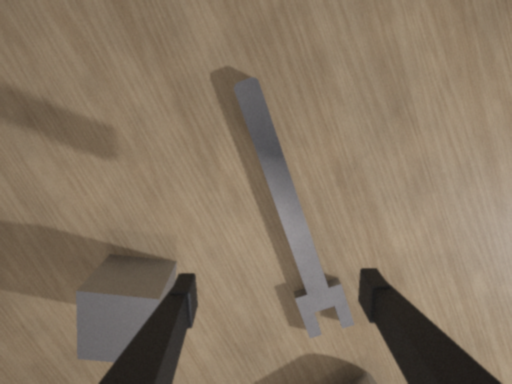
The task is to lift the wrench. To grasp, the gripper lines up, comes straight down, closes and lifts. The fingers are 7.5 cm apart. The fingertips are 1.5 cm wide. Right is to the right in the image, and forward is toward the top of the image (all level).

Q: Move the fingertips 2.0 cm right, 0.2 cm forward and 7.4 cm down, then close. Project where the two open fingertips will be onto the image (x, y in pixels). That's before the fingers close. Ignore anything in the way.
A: [243, 226] and [353, 223]

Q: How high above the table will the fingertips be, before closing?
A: 0.5 cm

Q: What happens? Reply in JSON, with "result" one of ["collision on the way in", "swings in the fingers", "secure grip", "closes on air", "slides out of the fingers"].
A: {"result": "secure grip"}

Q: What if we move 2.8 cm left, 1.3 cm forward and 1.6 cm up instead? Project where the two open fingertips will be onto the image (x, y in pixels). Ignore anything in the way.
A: [119, 282] and [304, 277]

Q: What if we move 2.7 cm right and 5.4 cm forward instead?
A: [254, 175] and [431, 170]

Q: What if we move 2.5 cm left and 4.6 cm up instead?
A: [97, 368] and [326, 361]

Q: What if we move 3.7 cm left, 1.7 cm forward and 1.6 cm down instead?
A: [124, 242] and [276, 238]

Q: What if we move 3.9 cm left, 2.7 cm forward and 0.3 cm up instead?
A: [101, 238] and [276, 233]

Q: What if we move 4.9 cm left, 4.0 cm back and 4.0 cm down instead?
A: [129, 312] and [252, 309]

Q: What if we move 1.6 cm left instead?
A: [163, 290] and [325, 285]
